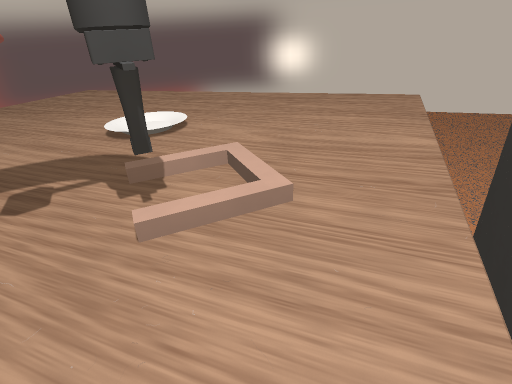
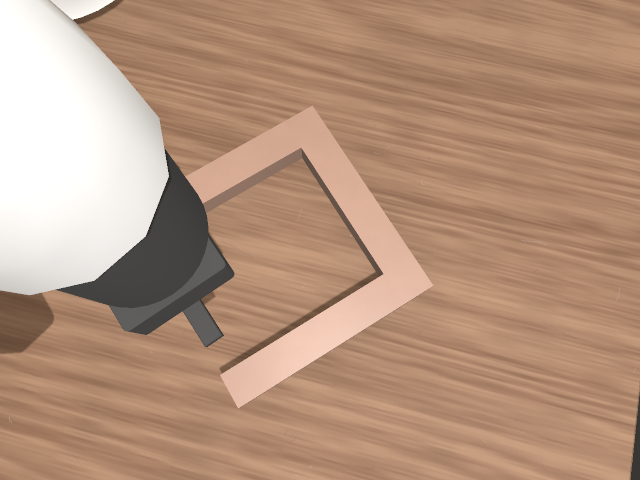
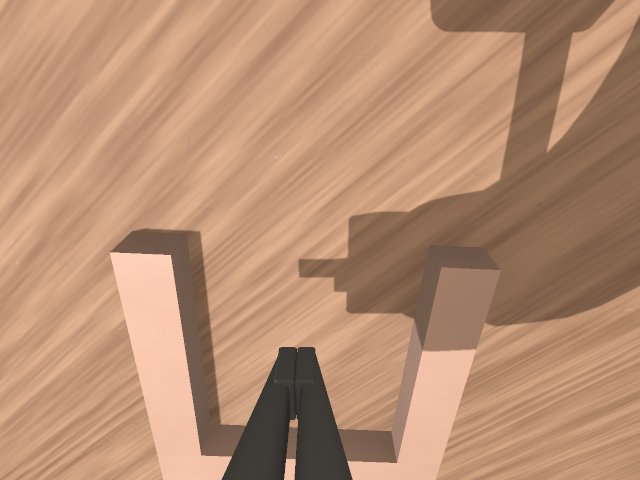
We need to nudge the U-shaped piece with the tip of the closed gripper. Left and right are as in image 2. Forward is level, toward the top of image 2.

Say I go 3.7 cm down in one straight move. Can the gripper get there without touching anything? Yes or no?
Yes
